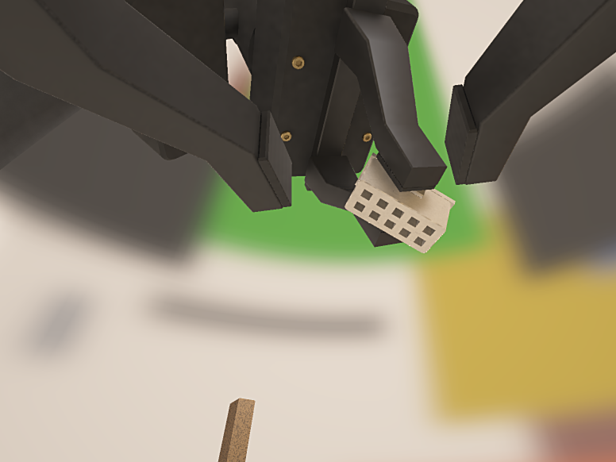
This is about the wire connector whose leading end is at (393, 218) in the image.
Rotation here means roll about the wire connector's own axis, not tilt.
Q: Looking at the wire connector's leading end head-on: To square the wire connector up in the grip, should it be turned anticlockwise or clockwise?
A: anticlockwise
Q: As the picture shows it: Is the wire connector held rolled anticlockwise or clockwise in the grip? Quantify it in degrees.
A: 7.5° clockwise
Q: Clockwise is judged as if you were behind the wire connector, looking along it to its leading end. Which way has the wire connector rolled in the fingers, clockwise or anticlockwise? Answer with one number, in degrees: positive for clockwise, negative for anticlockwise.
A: -7.5
